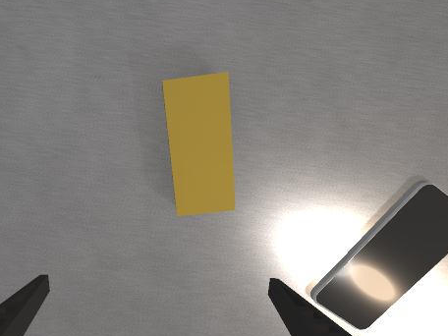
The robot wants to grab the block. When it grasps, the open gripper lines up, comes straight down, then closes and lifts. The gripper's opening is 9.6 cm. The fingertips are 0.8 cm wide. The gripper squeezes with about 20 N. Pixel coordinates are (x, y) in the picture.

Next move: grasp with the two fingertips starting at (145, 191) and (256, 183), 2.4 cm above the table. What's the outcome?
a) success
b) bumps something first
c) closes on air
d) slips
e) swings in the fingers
a
